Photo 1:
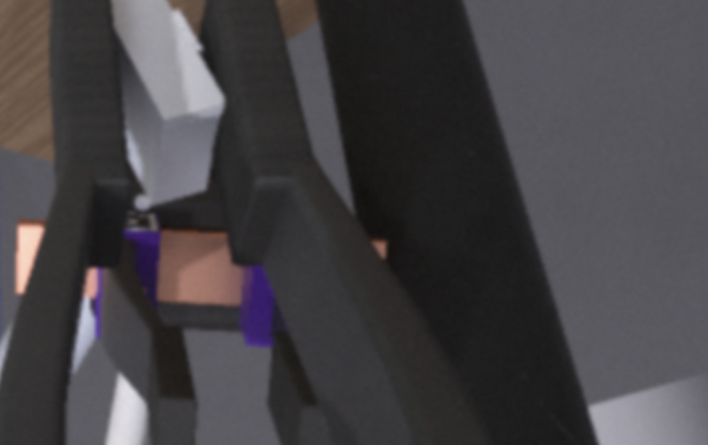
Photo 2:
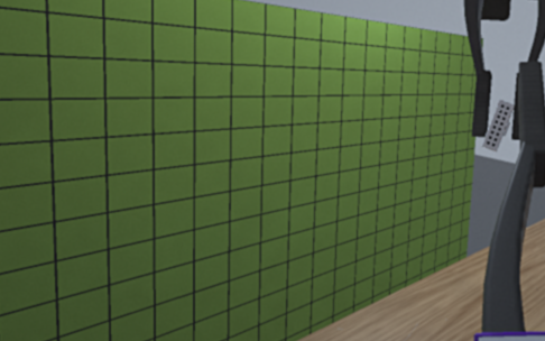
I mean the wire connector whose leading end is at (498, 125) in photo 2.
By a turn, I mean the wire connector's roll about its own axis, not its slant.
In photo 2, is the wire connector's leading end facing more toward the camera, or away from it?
toward
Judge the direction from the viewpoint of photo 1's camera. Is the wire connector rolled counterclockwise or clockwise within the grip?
counterclockwise
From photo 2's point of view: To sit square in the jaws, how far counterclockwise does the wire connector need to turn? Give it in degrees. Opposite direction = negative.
17
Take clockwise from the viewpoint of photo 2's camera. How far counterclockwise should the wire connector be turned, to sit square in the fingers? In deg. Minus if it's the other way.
17
